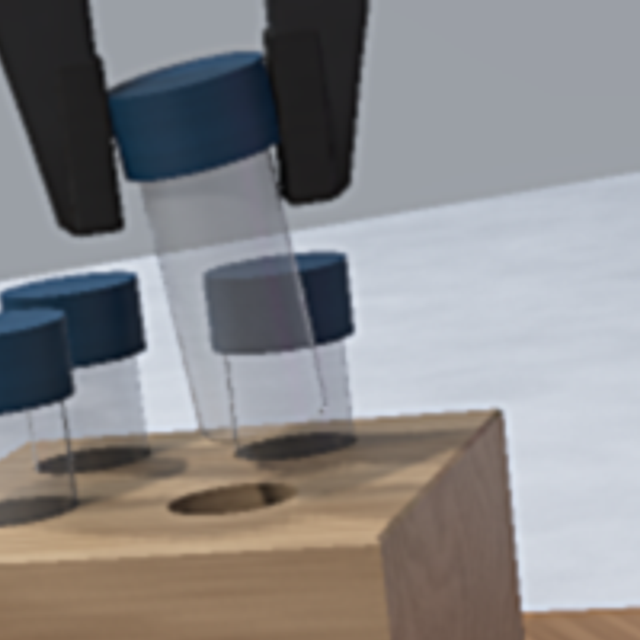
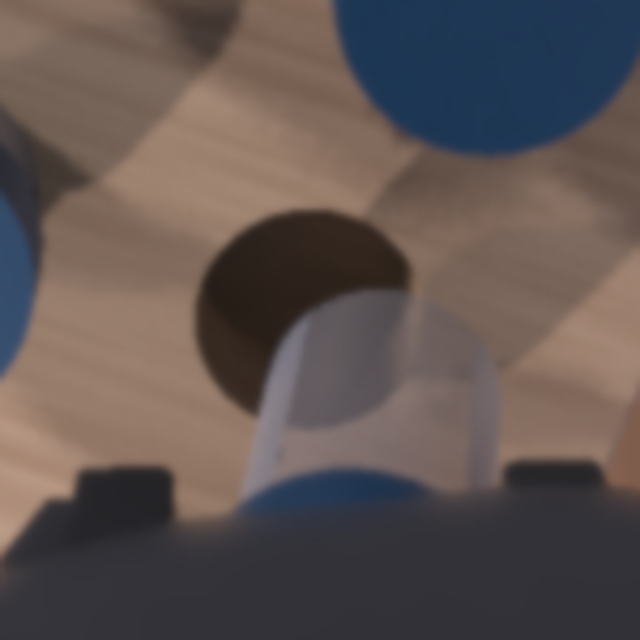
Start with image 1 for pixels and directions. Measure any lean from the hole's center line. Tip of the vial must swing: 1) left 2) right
1
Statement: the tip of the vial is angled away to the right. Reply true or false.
true
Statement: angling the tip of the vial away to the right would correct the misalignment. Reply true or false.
false
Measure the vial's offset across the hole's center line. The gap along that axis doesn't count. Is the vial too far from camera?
No
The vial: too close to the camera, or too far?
Too close
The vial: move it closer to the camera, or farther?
Farther
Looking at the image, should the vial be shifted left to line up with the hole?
Yes
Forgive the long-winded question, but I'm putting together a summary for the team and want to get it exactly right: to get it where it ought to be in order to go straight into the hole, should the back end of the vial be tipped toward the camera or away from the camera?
Away
